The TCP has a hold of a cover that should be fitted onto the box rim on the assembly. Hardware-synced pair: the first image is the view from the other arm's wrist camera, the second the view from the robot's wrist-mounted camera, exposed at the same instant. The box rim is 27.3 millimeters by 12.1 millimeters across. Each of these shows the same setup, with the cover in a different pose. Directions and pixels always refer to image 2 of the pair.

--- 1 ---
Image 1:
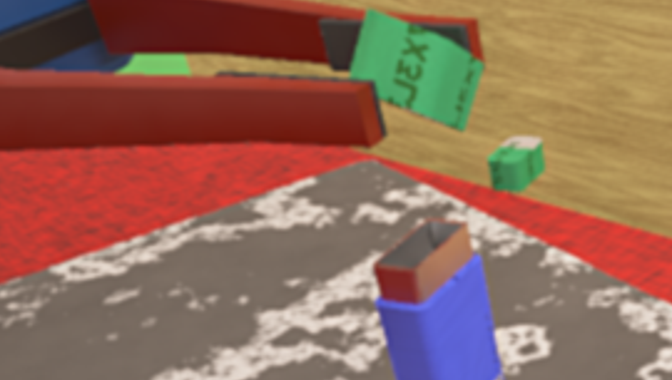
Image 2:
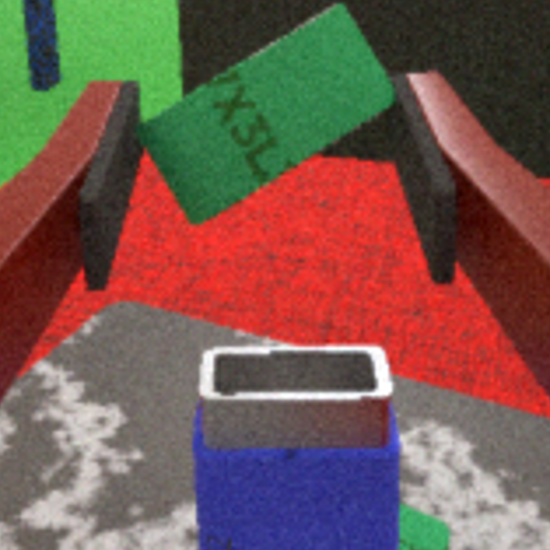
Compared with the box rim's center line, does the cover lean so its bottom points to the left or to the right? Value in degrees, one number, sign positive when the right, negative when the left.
30.4

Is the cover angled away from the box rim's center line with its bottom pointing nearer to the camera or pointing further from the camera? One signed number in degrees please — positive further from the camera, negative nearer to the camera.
-15.7

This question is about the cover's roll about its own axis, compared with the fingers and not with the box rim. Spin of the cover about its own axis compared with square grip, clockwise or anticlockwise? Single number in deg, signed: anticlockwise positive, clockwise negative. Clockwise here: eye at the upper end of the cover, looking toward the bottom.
7.4

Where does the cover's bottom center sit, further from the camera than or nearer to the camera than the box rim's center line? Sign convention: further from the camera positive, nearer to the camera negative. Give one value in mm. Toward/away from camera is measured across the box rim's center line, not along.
5

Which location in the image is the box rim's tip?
(294, 371)

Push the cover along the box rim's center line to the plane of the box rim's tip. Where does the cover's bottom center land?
(295, 352)

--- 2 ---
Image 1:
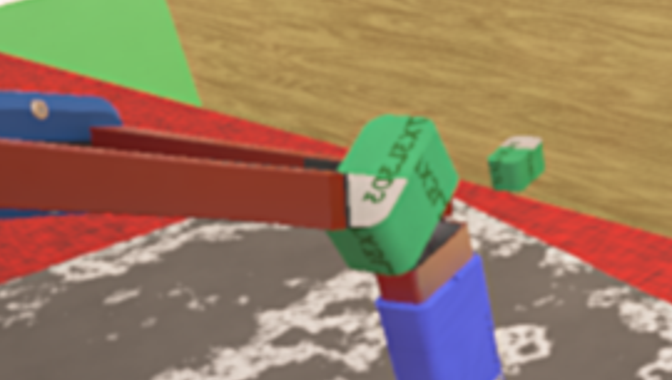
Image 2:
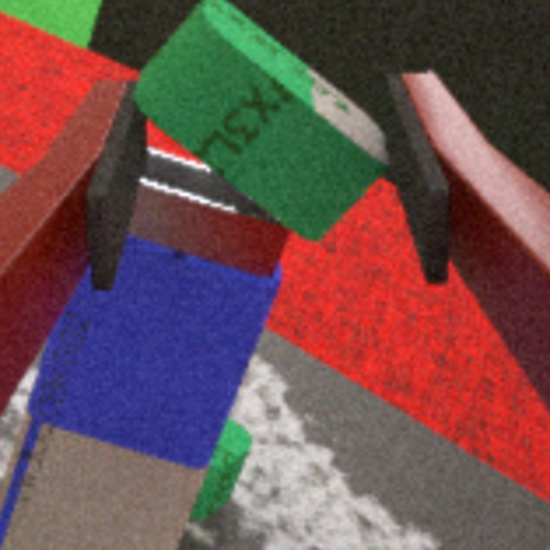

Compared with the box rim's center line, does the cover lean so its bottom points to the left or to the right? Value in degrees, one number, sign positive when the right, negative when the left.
-20.9

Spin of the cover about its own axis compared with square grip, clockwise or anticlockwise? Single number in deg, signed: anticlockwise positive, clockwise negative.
0.1

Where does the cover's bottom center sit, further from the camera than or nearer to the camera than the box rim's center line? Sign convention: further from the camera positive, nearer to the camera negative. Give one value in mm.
-2

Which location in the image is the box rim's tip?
(205, 183)

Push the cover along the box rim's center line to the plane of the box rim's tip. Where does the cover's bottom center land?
(214, 193)

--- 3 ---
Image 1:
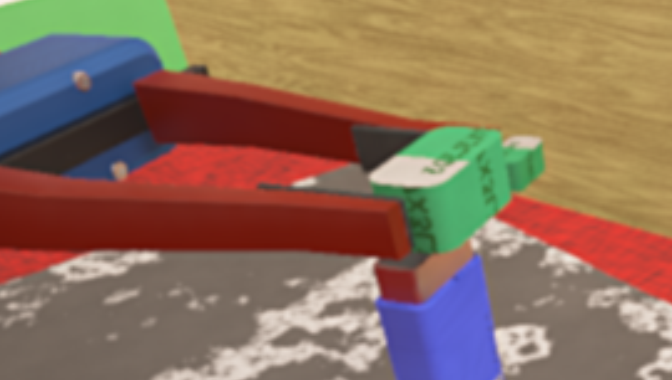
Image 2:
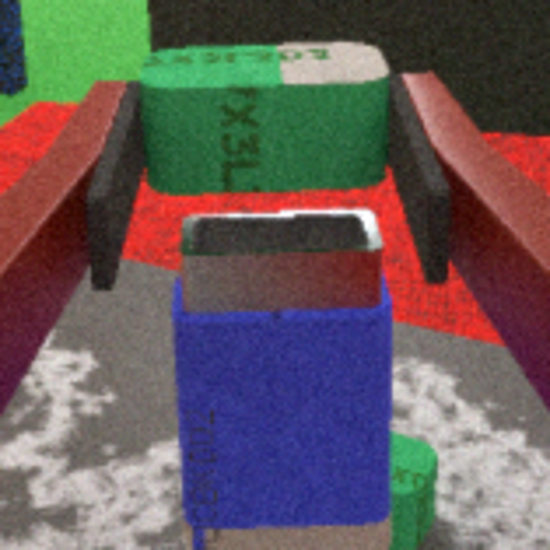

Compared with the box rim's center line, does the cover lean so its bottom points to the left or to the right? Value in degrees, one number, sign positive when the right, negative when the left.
0.0

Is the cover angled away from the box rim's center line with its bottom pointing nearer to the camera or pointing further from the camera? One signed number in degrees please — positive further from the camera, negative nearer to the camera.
0.0

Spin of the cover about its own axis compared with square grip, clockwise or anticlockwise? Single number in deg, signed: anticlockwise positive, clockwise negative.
2.1

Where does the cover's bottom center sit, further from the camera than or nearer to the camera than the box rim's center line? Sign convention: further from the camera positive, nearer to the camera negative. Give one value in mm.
9

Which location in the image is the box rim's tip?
(279, 232)

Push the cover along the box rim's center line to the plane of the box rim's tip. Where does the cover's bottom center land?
(266, 204)
